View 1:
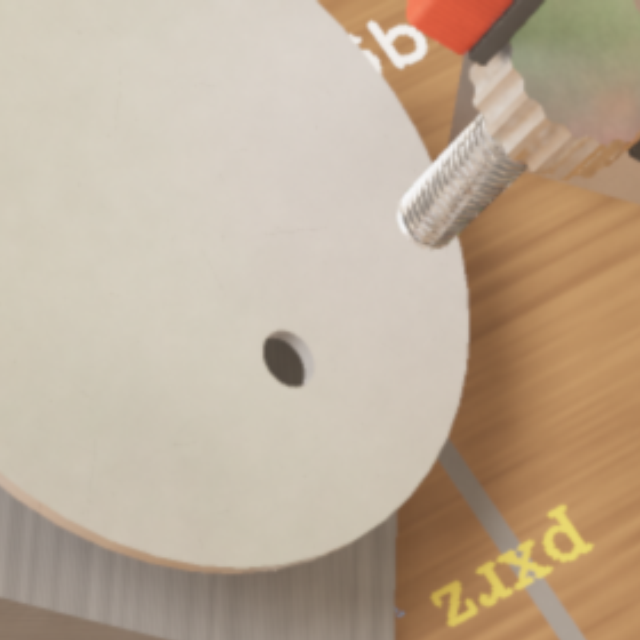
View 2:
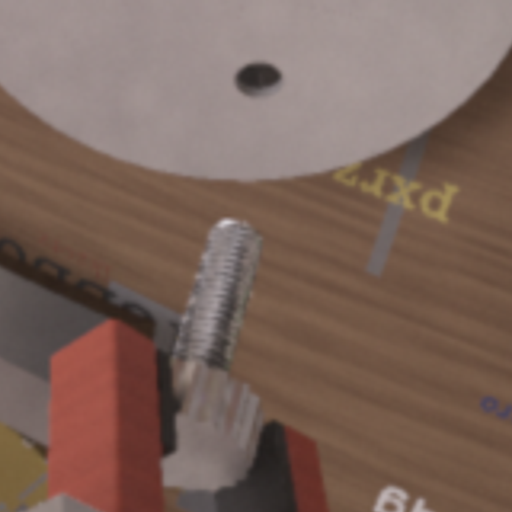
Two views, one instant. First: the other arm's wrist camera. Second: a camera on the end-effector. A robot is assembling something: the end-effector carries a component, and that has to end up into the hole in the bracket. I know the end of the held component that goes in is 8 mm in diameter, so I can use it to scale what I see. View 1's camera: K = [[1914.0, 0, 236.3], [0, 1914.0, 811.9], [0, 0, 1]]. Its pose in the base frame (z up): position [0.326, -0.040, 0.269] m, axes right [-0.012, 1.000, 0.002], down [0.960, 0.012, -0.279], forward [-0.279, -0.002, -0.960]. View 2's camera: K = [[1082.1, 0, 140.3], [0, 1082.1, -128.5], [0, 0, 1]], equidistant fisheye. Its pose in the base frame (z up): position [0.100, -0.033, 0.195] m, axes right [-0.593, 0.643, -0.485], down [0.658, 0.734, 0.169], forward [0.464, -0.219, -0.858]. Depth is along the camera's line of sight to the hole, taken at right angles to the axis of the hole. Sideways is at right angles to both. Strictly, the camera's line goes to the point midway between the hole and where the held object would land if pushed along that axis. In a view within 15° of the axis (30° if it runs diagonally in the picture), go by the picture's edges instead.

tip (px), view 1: (425, 220)
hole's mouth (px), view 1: (288, 359)
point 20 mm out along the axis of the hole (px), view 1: (372, 293)
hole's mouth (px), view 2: (259, 80)
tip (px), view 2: (236, 238)
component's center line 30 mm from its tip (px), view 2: (186, 409)
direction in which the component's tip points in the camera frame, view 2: [0.27, -0.48, 0.84]
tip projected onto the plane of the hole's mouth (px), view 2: (244, 68)
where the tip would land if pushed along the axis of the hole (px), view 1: (266, 348)
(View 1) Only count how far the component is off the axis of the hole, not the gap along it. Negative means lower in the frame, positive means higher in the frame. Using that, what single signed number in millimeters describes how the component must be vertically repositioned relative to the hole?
-2.9 mm
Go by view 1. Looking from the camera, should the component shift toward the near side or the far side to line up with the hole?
Far side
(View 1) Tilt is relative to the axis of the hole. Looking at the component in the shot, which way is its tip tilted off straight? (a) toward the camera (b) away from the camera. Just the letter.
b
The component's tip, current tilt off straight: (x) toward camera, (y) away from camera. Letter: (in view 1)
y
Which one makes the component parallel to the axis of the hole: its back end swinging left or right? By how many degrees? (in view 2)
right, 9 deg
